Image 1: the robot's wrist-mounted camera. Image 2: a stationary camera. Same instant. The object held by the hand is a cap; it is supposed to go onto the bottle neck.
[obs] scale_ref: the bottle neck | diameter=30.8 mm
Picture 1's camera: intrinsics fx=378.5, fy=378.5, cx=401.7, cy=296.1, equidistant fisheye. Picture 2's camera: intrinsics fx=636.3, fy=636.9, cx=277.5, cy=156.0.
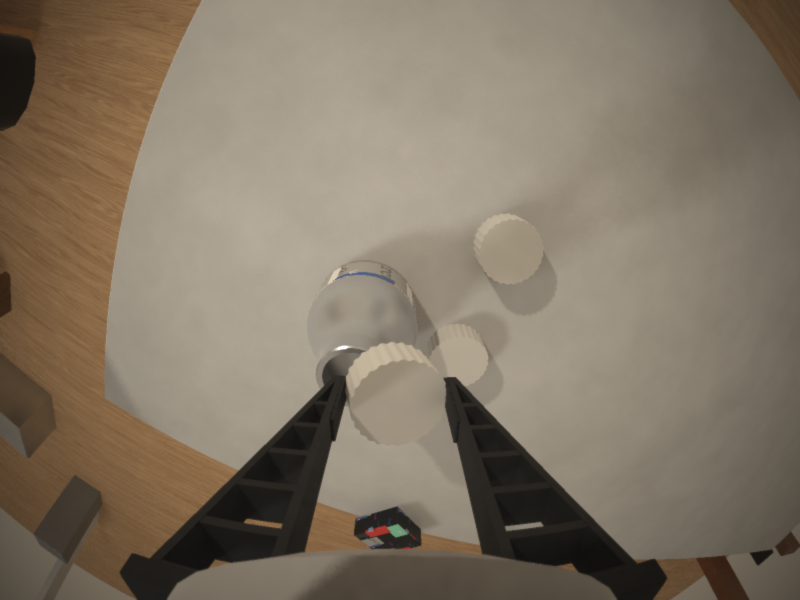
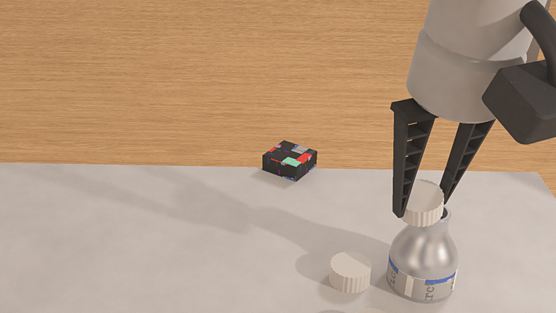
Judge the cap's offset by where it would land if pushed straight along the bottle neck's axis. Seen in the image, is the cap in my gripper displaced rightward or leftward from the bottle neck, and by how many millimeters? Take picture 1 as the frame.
Rightward, 15.0 mm
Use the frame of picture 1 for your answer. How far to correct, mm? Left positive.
15.0 mm
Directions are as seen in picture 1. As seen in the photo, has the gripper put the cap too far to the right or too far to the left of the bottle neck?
It has put it too far to the right.
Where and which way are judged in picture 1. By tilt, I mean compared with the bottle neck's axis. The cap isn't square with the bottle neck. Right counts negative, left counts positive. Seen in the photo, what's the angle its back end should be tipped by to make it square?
13°
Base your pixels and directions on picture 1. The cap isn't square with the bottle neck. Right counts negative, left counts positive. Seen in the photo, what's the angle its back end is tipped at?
-13°
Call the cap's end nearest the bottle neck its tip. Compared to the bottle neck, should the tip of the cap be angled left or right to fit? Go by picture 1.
Right.
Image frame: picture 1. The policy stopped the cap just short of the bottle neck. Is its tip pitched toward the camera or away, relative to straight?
Its tip is pitched away from the camera.
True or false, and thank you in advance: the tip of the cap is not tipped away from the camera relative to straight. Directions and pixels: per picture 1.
False
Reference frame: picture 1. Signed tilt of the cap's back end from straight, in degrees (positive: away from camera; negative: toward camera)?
-9°
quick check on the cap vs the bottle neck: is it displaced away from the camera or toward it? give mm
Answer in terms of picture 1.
toward the camera, 4.7 mm
